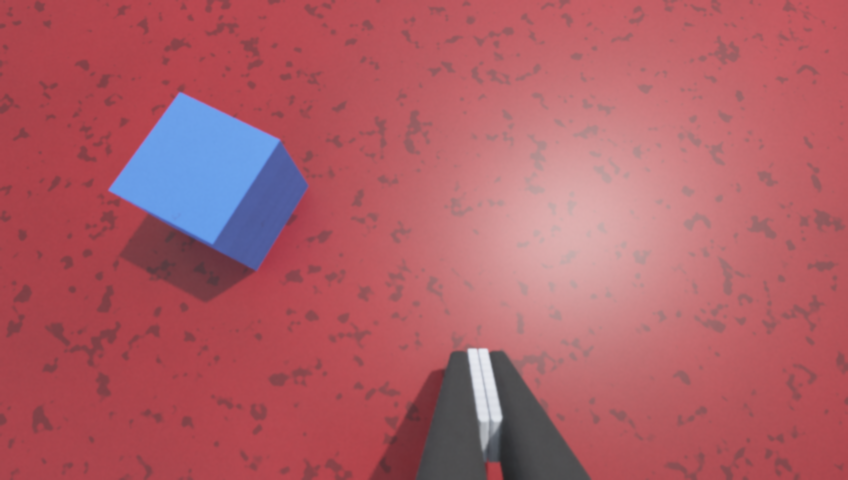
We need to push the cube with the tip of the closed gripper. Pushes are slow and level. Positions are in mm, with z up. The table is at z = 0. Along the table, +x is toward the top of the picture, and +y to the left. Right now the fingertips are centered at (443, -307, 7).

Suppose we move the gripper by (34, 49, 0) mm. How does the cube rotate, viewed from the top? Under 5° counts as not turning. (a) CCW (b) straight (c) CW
b

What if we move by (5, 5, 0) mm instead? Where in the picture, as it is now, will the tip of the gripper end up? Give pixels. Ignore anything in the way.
(450, 341)
